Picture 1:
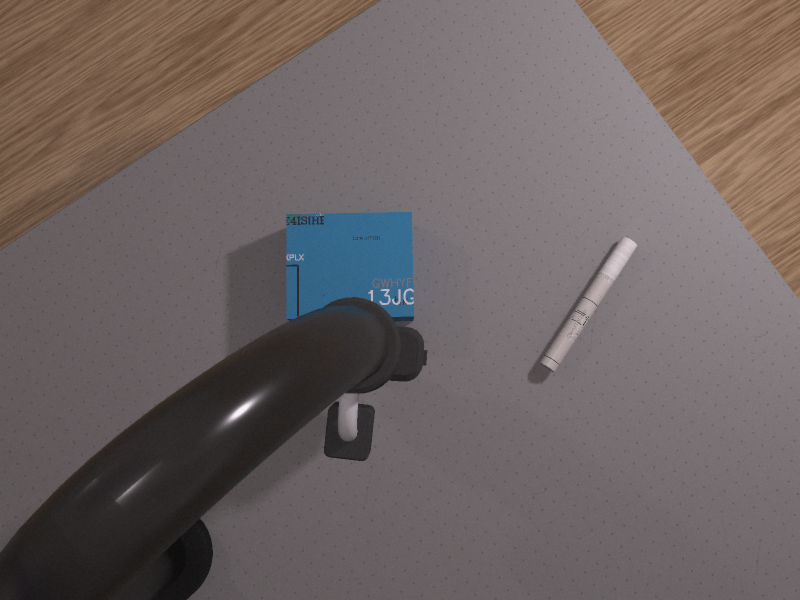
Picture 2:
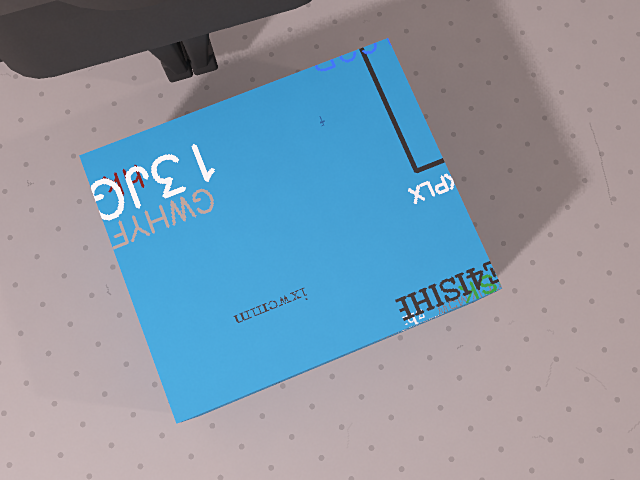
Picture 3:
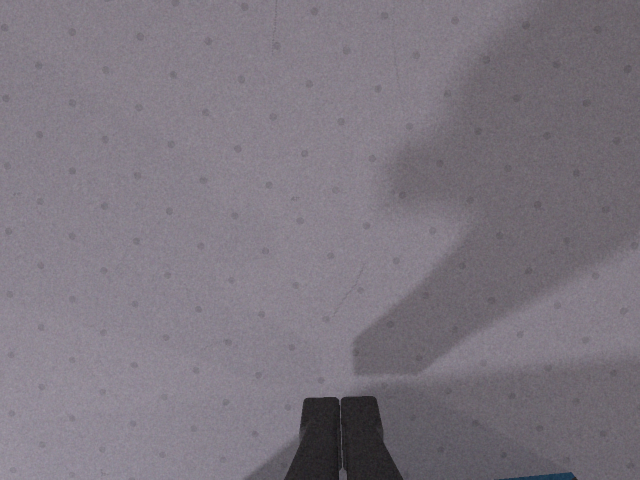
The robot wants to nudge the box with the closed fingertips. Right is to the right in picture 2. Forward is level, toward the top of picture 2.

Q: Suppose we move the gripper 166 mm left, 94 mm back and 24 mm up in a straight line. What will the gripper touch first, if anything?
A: Nothing
